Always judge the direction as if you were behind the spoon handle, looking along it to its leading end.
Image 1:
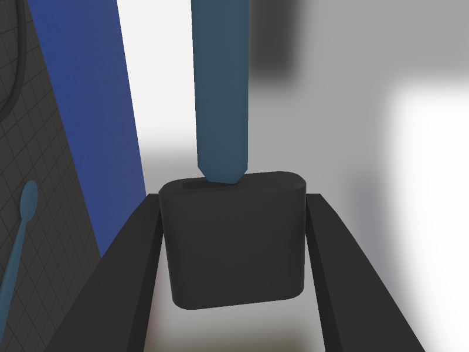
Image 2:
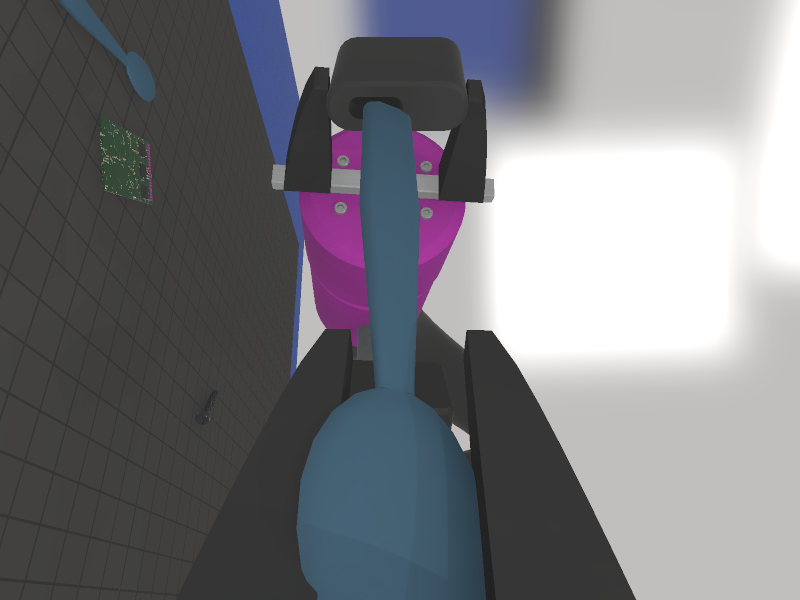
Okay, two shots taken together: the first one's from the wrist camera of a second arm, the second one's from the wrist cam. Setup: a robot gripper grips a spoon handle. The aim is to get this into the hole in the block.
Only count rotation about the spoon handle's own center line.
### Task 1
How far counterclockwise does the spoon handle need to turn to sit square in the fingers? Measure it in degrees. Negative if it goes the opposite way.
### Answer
23
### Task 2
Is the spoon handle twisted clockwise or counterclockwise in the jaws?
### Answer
clockwise
